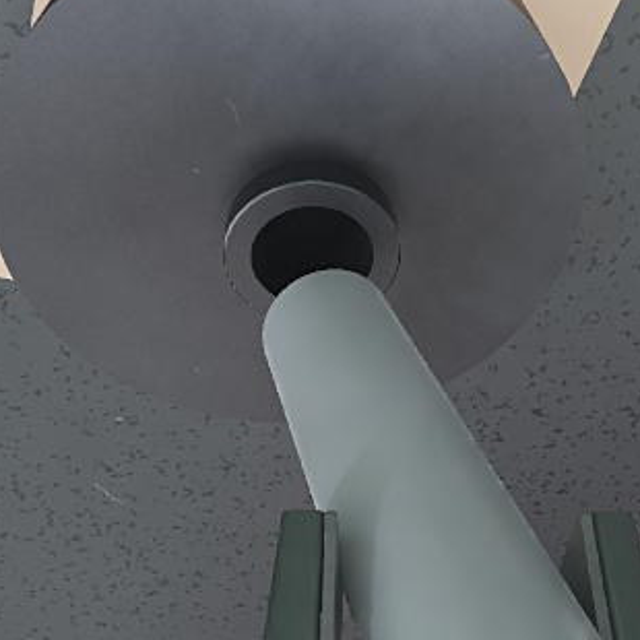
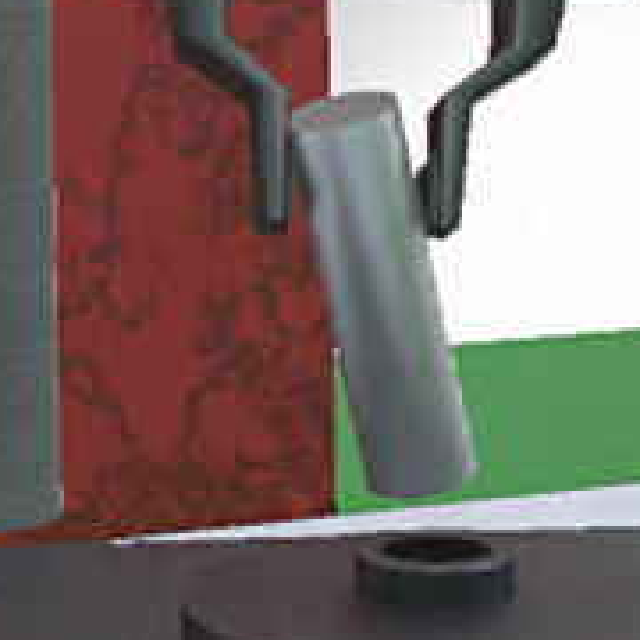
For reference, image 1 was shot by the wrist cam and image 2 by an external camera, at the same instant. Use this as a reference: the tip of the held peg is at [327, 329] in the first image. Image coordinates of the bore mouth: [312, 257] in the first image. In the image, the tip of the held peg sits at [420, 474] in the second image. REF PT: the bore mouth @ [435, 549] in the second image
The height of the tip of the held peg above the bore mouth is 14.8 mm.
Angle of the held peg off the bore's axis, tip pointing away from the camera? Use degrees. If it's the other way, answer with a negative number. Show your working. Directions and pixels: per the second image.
If it were straight, the held peg would be seen about 78° from end-on
It's seen about 65° from end-on
Its back end leans 78 - 65 = 13° nearer to the camera, so its tip points further from the camera
=> +13
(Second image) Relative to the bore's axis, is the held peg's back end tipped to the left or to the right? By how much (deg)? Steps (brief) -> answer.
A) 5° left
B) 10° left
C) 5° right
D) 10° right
Tip at [420, 474]
50 mm back along its center line: [371, 249]
If it were straight, that would be at [418, 231]
The difference has a component of 46.5 px to the left
At about 5.1 px/mm, that's 46.5 / 5.1 = 9.1 mm
Its back end leans asin(9.1 / 50) = 10° that way, so its tip points to the right
=> B
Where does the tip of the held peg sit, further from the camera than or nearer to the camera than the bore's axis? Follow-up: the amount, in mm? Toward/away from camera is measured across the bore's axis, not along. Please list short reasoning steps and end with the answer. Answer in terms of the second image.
The second image: tip at [420, 474], bore at [435, 549]
The first image: tip at [327, 329], bore at [312, 257]
Let g be the gap along the axis, d the offset away from the second image's camera, and s the offset to the right in the second image
s ≈ -2.7 mm
In the second image it looks 15.3 mm out along the axis: 0.97 g + 0.24 d = 15.3
In the first image it looks 12.3 mm out along the axis: 0.6 g + 0.8 d - 0.09 s = 12.3
Solving: g = 14.8 mm, d = 4.0 mm
=> Further, 4.0 mm
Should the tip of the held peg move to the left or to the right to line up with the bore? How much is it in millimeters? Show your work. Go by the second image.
Tip at [420, 474], bore at [435, 549]
Gap along the axis ≈ 14.8 mm
Pushed straight in, it lands at [421, 544]
Its miss has a component of 13.7 px to the left
Scale that way ≈ 4.99 px/mm
Offset = 13.7 / 4.99 = 2.7 mm
=> Right, 2.7 mm
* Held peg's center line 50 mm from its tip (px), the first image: [420, 527]
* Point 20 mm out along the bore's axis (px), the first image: [313, 330]
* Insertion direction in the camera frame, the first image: [-0.06, -0.50, 0.86]
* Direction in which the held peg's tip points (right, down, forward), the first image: [-0.26, -0.30, 0.92]
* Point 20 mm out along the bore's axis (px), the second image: [434, 453]
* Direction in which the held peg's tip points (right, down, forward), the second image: [0.26, 0.91, 0.32]
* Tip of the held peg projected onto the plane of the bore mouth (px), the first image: [325, 276]
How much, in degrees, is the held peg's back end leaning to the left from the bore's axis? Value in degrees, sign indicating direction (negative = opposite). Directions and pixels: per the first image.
-12
